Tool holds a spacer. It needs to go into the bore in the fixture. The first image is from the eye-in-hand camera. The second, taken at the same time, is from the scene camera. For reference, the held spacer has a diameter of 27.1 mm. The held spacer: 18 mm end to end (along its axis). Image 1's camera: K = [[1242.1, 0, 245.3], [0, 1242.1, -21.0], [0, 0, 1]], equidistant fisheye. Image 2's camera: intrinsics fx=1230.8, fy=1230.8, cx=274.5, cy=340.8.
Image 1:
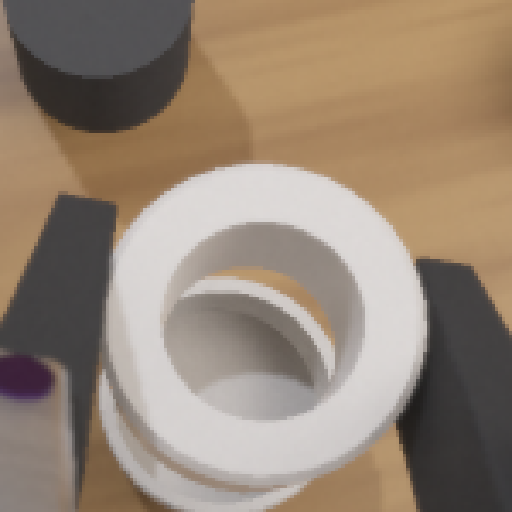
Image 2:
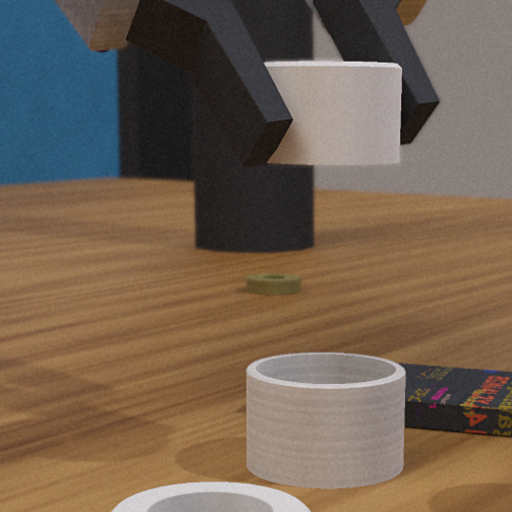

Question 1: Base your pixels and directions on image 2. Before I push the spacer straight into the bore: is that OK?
Yes. It's lined up and straight, so slide it straight in.
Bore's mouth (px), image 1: (222, 396)
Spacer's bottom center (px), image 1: (248, 351)
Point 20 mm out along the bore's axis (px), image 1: (233, 376)
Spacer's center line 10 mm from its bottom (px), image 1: (256, 335)
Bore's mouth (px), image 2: (325, 368)
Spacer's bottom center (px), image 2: (327, 161)
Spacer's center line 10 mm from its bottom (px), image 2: (328, 107)
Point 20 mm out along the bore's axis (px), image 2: (326, 266)
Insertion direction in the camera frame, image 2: [0.00, 0.98, 0.19]
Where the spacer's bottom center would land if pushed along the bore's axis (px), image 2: (325, 368)
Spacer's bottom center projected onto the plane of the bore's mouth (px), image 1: (223, 396)
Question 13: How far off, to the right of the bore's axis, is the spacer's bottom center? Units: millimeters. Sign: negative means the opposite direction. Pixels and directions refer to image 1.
+0.1
